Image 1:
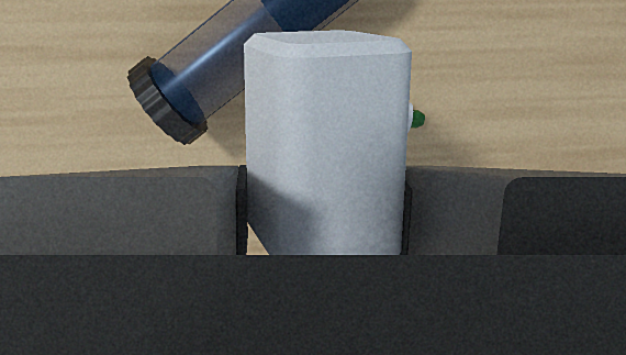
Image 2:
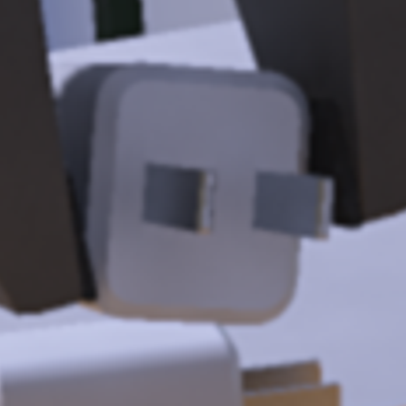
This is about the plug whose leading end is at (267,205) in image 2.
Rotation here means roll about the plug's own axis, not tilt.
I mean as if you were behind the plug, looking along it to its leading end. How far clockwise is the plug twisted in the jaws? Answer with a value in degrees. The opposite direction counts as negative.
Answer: -18
